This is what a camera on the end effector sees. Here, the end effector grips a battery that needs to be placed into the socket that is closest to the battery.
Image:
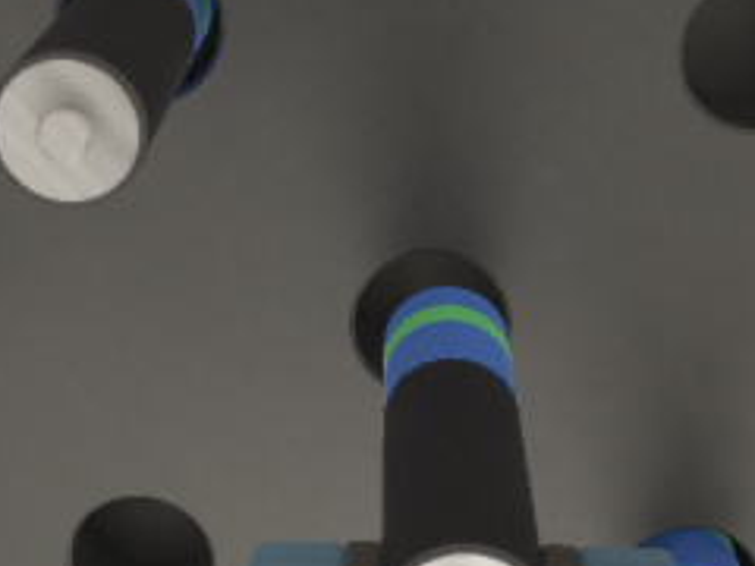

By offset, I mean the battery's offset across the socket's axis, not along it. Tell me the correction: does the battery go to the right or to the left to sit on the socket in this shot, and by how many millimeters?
To the left, 1.3 millimeters
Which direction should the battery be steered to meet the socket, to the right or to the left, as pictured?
It should be steered to the left.
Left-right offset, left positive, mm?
-1.3 mm
